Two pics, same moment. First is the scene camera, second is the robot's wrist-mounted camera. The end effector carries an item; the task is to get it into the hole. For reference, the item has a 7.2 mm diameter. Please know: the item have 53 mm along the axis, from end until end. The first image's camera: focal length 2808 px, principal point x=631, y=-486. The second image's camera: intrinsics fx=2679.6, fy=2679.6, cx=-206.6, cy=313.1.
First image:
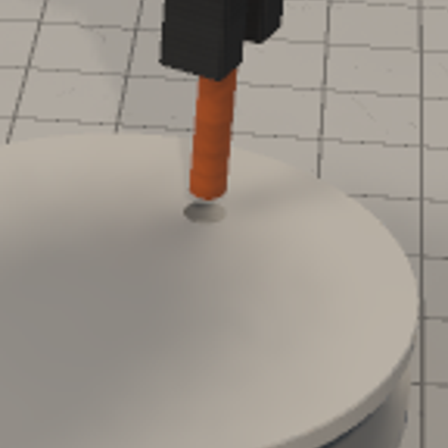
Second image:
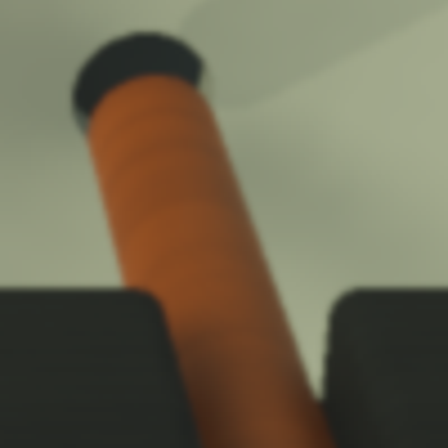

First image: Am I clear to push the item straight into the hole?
Yes. It's lined up and straight, so push it straight in.
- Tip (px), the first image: x=207, y=192
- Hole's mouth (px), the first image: x=205, y=212
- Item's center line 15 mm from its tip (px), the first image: x=213, y=122
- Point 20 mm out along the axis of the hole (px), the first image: x=213, y=120
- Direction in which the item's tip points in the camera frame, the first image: [-0.12, 0.95, 0.28]
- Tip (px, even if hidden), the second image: x=151, y=131
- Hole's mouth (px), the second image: x=142, y=97
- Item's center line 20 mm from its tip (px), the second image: x=201, y=295
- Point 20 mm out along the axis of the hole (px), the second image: x=188, y=252
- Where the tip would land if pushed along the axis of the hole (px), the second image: x=141, y=99
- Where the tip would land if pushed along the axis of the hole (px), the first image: x=205, y=212
